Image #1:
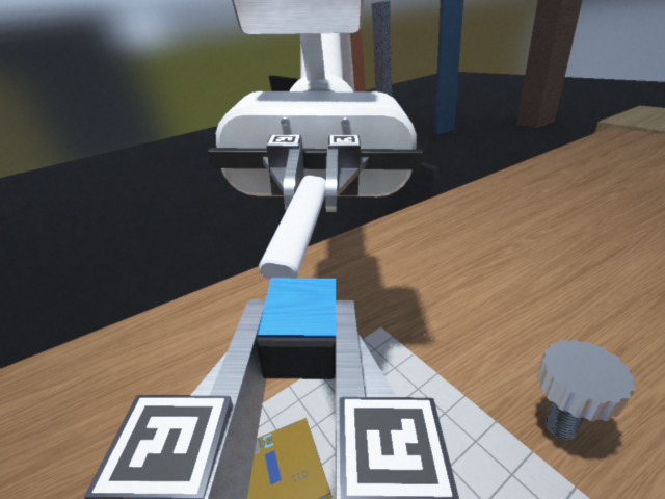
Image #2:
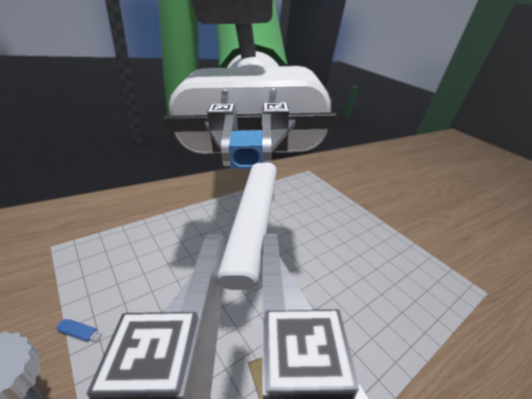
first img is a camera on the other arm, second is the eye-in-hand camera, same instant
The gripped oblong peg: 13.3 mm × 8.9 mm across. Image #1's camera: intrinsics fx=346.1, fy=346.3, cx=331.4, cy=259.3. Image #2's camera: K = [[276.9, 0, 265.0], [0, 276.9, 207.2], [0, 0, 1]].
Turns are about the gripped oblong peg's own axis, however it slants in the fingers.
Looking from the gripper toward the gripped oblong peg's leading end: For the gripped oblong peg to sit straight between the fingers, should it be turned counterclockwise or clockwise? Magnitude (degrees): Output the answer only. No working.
6.5° clockwise
